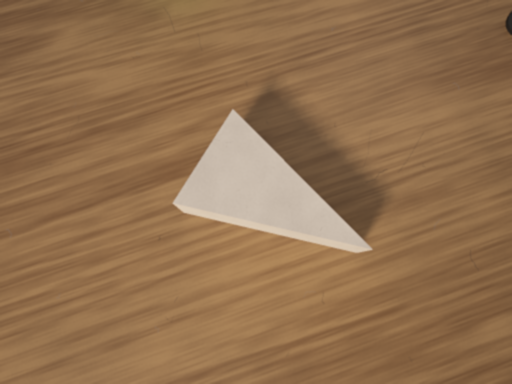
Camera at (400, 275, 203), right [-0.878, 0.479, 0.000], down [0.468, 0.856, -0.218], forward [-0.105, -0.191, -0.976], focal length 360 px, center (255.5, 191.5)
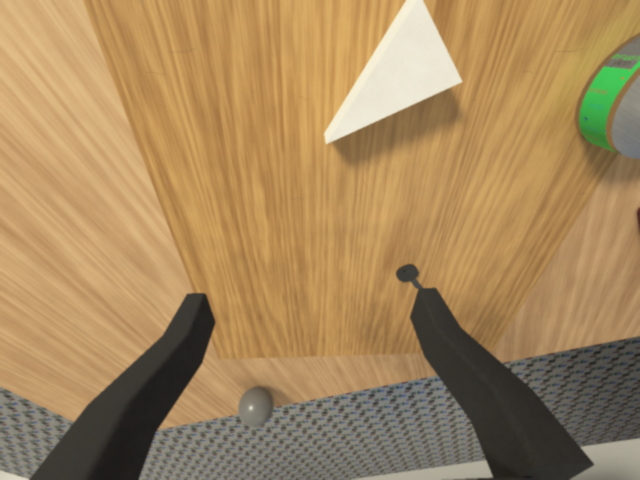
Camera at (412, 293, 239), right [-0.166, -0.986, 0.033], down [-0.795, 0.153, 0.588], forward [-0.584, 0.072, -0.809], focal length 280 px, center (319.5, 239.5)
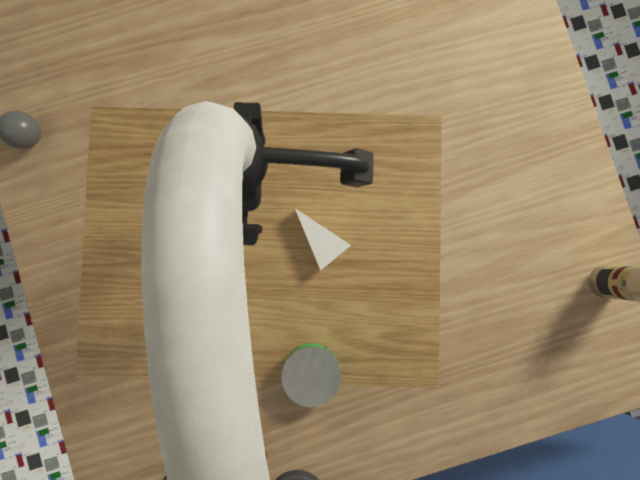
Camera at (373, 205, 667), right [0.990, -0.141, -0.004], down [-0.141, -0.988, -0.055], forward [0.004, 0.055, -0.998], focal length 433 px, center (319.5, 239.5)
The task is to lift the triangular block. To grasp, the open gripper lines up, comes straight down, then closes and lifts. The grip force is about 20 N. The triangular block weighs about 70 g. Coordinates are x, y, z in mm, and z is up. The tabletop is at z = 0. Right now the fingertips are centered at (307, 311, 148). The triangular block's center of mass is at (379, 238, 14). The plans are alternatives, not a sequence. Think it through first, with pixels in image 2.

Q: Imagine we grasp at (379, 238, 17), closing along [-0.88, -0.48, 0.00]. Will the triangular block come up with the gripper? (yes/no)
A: Open fingertips: (354, 6) and (425, 135)
Their height above the table: 17 mm
Way in: clear.
The fingers overlap it by 11 mm from their tips.
Width at the pads: 43 mm
Once gripped, the pads press on it about 15° from head-on.
Weight: about 70 g
Center of mass: (393, 77), 0 mm horizontally from the middle of where it's gripped
The pads can hold that.
Answer: yes

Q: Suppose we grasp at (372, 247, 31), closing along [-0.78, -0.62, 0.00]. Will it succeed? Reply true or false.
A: Open fingertips: (333, 33) and (429, 143)
Their height above the table: 31 mm
Way in: clear.
Between the pads: nothing. They close 3 mm short of it.
Answer: false
